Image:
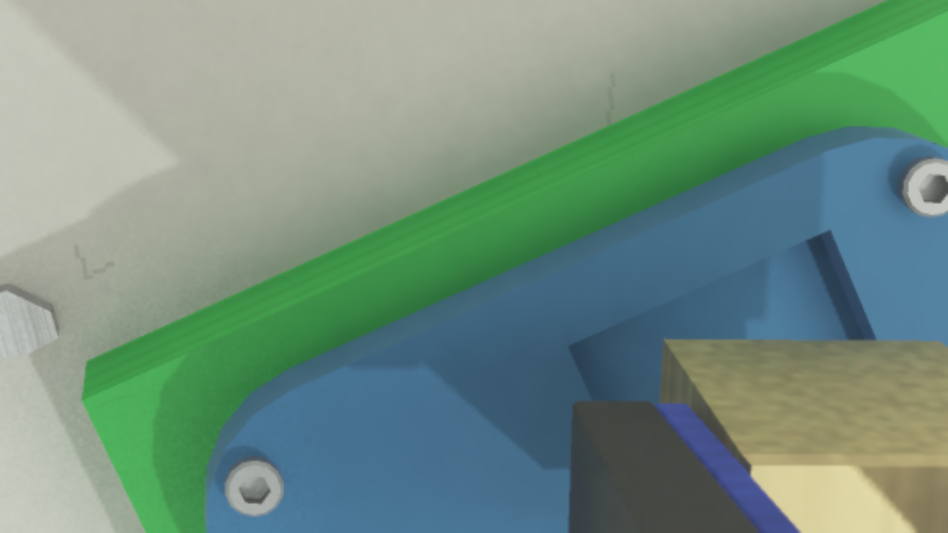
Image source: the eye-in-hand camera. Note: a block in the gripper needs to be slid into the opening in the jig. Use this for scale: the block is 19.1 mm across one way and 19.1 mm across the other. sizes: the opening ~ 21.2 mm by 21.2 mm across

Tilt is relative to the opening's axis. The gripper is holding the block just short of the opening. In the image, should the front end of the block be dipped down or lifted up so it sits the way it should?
down
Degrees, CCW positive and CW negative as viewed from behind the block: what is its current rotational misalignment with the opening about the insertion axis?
-24.9°
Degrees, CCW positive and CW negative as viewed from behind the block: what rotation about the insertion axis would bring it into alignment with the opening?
24.9°
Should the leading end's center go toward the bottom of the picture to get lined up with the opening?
No
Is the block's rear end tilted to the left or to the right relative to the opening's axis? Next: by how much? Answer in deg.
1.2 degrees left
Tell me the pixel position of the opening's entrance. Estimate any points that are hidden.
[752, 412]
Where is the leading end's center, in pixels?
[788, 464]
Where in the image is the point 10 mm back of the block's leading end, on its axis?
[835, 528]
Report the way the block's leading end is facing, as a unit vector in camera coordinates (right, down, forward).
[0.02, -0.23, 0.97]
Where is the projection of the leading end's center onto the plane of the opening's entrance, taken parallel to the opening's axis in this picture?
[751, 425]
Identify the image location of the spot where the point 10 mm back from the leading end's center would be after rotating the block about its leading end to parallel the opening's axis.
[839, 516]
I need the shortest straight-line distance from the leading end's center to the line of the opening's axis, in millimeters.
1.1
